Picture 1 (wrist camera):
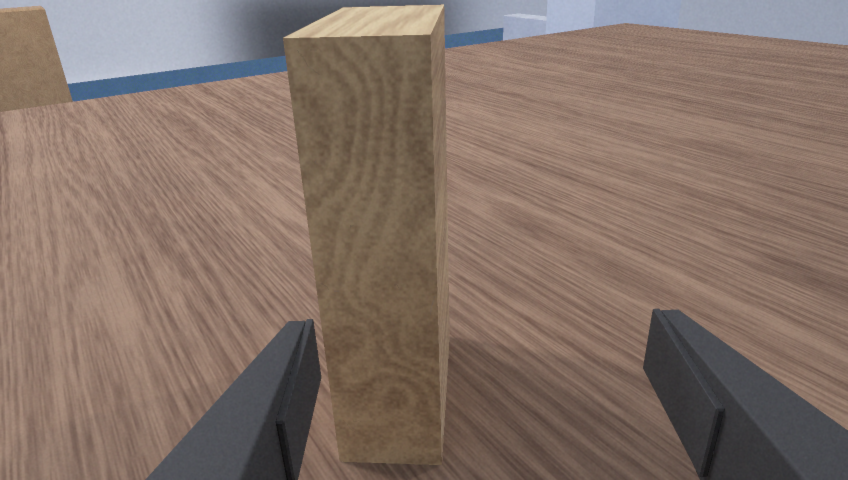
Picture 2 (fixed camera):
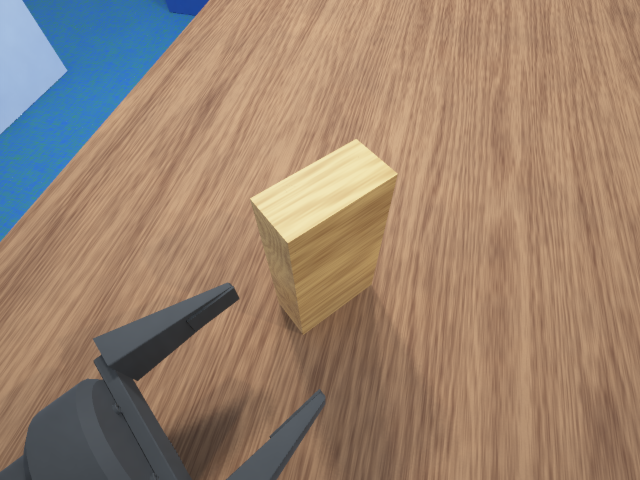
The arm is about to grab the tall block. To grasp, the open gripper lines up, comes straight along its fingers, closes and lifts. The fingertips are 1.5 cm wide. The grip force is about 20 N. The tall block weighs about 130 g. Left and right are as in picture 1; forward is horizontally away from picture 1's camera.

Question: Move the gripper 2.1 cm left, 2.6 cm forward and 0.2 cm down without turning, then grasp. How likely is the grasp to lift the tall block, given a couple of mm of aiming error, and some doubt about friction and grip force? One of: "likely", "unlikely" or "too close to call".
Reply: too close to call
